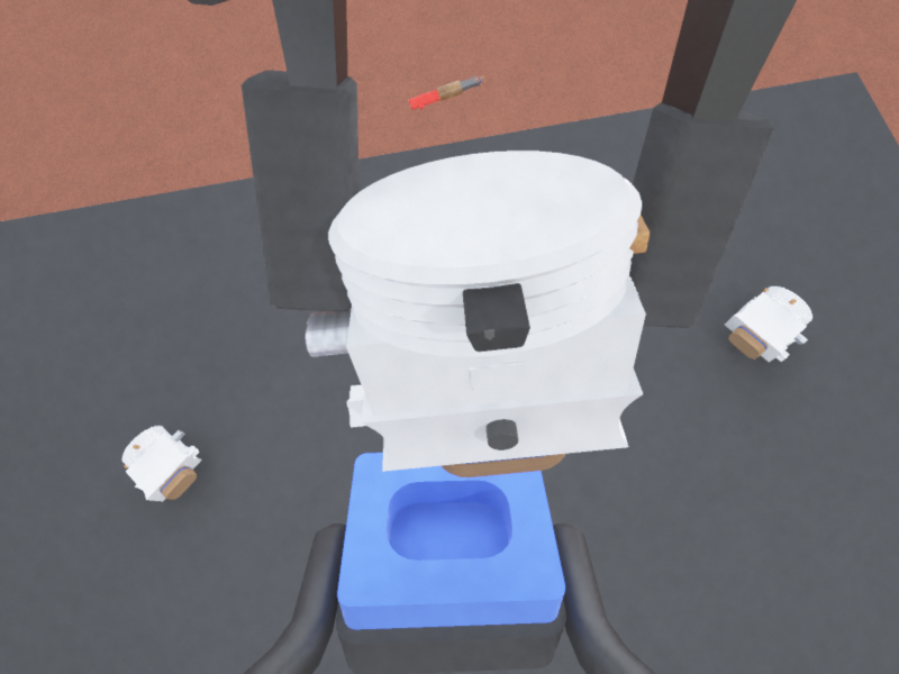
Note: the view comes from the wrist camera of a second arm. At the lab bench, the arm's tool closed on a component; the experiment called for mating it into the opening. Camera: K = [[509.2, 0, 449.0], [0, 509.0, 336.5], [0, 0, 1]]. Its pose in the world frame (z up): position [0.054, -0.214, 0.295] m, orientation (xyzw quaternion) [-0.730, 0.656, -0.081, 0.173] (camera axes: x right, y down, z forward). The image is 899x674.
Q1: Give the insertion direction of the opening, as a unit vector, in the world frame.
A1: [-0.51, 0.03, -0.86]
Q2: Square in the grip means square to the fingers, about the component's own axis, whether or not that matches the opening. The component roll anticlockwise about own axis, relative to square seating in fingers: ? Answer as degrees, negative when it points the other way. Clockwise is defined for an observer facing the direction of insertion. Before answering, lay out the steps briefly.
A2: Across its tip, its midline runs from [439, 443] to [560, 431]
Square in the fingers, that would run from [439, 442] to [560, 432]
So it's rolled about 1° anticlockwise
Answer: 1
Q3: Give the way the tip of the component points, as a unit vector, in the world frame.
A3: [-0.36, -0.06, -0.93]
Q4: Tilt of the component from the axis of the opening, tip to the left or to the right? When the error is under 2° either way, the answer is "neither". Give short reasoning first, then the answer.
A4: Tip at [499, 437]
30 mm back along its center line: [486, 279]
If it were straight, that would be at [518, 252]
The difference has a component of 31.3 px to the left
At about 9.67 px/mm, that's 31.3 / 9.67 = 3.2 mm
Its tail end leans asin(3.2 / 30) = 6° that way, so its tip points to the right
Answer: right
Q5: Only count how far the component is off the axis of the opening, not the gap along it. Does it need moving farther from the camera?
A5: No.
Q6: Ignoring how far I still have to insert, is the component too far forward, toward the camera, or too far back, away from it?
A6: It's too far back.
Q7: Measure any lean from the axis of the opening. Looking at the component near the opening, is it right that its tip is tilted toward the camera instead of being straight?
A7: No
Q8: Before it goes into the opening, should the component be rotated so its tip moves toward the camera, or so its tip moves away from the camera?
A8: It should be rotated so its tip moves toward the camera.
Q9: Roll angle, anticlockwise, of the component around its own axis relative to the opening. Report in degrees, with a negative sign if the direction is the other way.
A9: 0
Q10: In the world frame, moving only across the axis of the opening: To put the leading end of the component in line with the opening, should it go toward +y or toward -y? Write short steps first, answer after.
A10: Move to the right ≈ -7.1 mm, along [0.05, -1.00, -0.07]
Move further from the camera ≈ -1.0 mm, along [0.86, 0.08, -0.51]
y: -7.1 × -1.0 + -1.0 × 0.08 = 7.0 mm
Answer: +y
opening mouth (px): [449, 517]
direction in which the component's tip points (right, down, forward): [0.12, 0.67, 0.73]
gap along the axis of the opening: 19.9 mm
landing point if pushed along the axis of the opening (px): [491, 515]
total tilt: 11°
